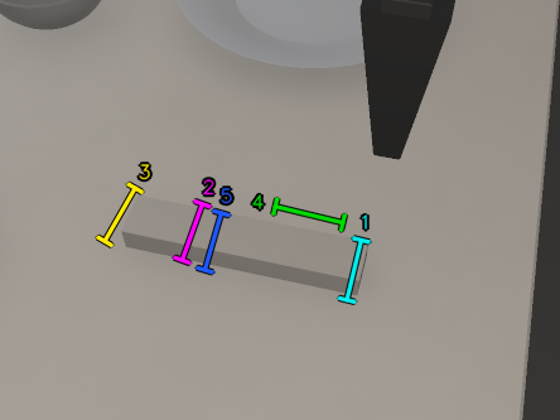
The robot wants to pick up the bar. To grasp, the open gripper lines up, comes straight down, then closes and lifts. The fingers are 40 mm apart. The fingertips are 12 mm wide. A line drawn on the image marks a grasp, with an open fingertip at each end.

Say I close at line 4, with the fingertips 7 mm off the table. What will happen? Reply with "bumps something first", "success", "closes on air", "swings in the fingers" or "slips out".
closes on air
